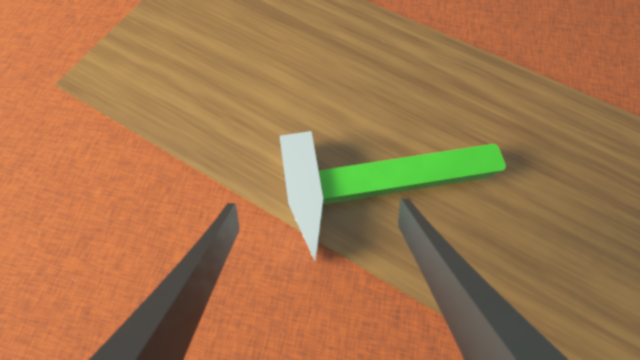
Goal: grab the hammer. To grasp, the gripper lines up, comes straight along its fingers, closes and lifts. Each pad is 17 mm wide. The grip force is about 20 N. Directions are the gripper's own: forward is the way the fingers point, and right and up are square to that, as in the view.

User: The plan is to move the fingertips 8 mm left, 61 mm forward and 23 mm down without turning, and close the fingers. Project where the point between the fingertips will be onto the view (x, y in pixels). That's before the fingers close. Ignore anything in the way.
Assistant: (307, 203)

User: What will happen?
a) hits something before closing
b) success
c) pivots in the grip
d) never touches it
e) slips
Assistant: b
